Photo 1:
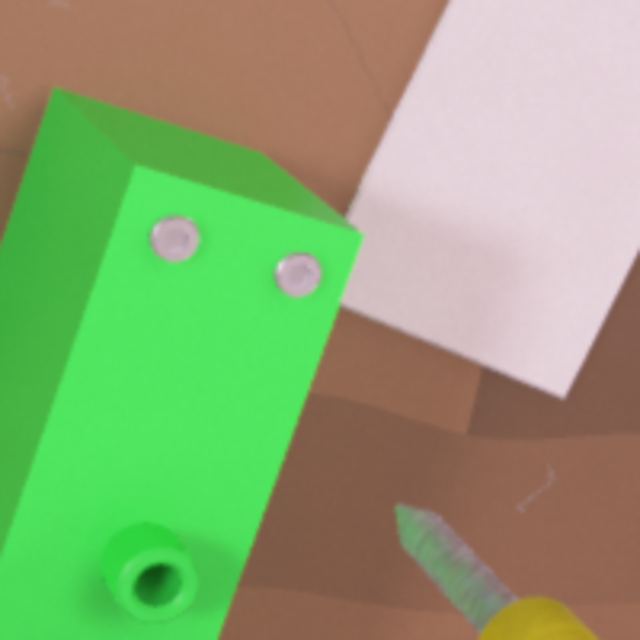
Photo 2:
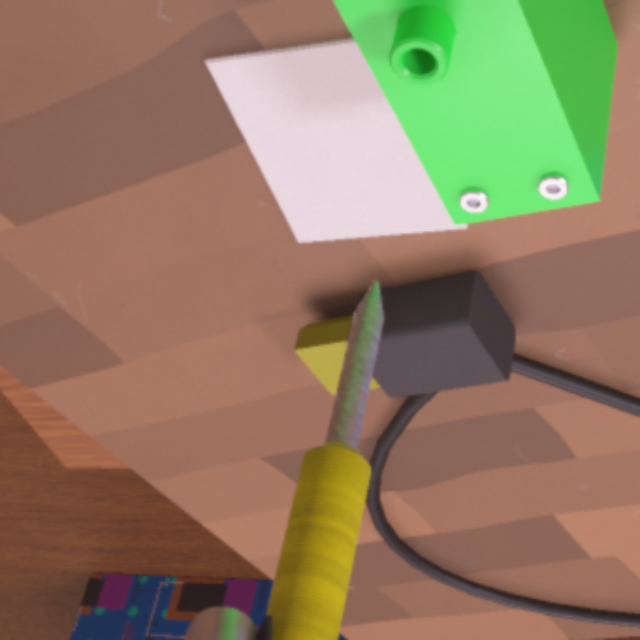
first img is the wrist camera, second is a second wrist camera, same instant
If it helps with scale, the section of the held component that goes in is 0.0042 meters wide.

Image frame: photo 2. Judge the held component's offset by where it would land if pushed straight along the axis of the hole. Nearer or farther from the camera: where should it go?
nearer
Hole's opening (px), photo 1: (159, 587)
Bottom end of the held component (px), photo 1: (398, 506)
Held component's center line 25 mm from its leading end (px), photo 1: (502, 619)
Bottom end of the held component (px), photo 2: (376, 281)
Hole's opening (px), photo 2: (418, 64)
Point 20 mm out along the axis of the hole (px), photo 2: (393, 174)
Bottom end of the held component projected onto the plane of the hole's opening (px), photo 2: (399, 176)
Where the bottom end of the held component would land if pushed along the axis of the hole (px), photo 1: (327, 432)
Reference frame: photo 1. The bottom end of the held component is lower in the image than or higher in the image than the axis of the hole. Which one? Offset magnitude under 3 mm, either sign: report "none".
Higher
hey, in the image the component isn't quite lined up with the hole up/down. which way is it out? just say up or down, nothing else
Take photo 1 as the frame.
up
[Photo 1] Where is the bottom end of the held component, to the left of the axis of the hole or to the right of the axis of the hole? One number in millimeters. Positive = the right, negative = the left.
+17.8
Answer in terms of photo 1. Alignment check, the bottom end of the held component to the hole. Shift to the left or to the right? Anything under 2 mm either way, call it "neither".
Left
